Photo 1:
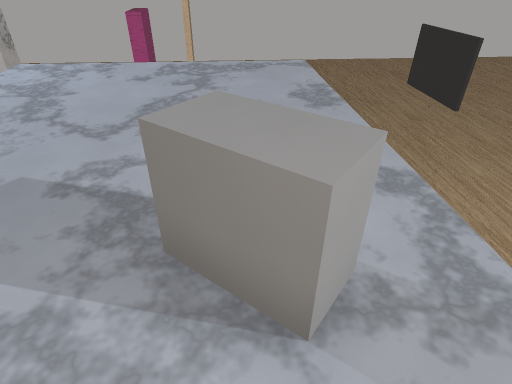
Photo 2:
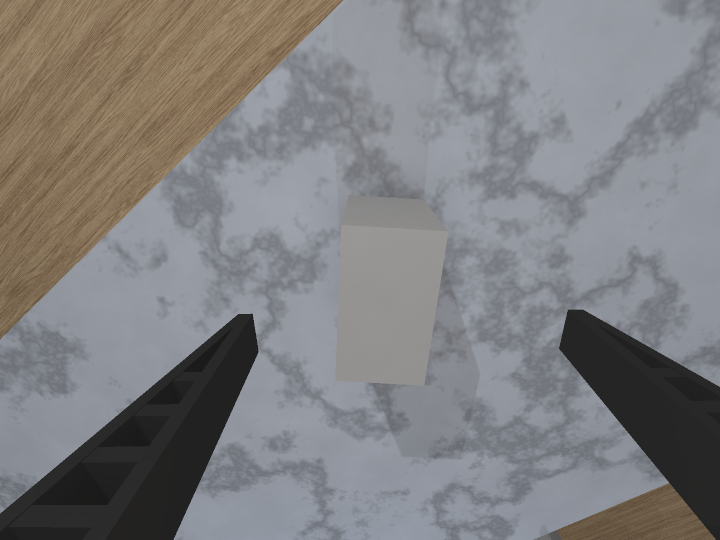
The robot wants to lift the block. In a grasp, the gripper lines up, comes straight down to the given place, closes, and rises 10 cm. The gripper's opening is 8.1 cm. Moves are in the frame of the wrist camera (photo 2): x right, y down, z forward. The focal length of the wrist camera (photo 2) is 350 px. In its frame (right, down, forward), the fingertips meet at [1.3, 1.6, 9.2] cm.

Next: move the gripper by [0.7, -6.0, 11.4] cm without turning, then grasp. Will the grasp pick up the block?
No
